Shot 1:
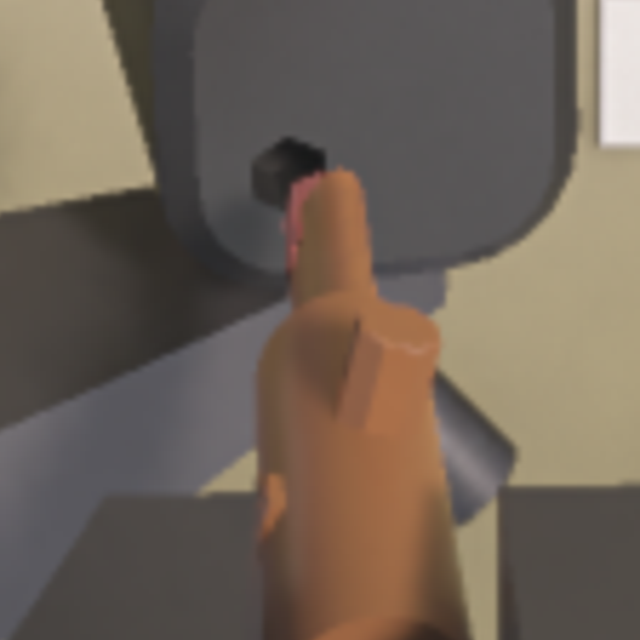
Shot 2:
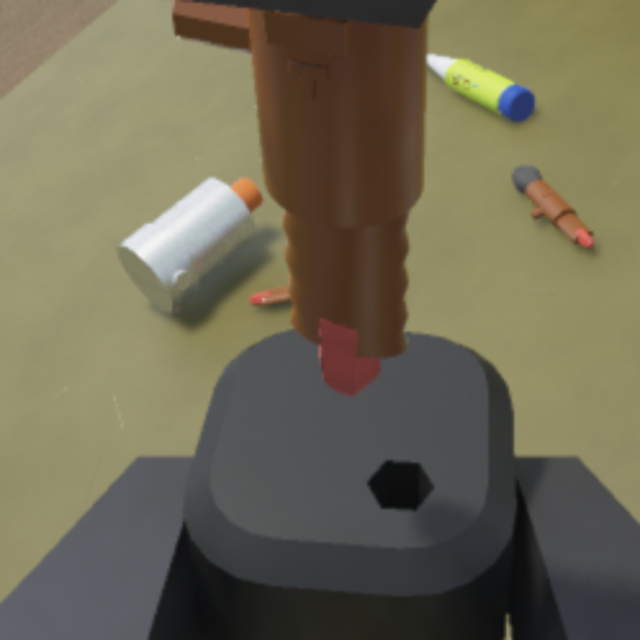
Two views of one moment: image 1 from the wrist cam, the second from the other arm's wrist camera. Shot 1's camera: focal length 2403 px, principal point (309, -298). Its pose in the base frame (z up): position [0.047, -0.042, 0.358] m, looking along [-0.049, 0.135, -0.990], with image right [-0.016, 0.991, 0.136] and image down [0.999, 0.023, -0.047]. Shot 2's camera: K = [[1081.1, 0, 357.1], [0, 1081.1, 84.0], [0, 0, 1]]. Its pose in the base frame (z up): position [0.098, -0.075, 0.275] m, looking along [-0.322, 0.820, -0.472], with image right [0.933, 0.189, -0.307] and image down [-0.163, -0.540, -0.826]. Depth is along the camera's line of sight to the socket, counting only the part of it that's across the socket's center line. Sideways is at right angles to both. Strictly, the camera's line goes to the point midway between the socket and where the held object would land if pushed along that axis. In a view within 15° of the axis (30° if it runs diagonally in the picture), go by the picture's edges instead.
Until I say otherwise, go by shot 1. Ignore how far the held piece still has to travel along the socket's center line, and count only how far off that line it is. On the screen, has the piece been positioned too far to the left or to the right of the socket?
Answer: It has been positioned too far to the right.
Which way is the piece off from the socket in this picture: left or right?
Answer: right
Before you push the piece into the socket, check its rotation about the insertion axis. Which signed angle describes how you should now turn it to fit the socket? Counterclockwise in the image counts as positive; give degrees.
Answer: +14°
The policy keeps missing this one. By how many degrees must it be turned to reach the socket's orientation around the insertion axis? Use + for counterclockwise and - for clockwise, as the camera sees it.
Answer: 14°
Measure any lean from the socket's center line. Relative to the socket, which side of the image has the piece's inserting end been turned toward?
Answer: Right
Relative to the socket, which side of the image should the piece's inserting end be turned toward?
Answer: Left
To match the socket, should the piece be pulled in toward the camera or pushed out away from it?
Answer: Pushed out
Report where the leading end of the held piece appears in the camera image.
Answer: (321, 191)
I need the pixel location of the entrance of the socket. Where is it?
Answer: (288, 175)
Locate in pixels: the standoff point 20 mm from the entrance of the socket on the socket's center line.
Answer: (355, 332)
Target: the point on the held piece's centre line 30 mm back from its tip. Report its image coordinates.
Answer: (351, 493)
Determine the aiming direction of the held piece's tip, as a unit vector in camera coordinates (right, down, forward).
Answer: [-0.04, -0.26, 0.96]
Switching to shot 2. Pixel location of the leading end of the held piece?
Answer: (350, 383)
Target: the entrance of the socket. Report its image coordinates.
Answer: (400, 485)
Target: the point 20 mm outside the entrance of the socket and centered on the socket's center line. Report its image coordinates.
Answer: (401, 282)
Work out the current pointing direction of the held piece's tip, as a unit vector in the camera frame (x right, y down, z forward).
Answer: [0.02, 0.79, 0.62]
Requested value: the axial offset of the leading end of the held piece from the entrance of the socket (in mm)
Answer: 10.2 mm
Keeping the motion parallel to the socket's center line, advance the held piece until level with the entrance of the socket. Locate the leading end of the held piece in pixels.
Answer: (352, 479)
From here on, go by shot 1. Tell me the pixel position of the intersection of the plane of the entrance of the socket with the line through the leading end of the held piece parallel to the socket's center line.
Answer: (289, 119)
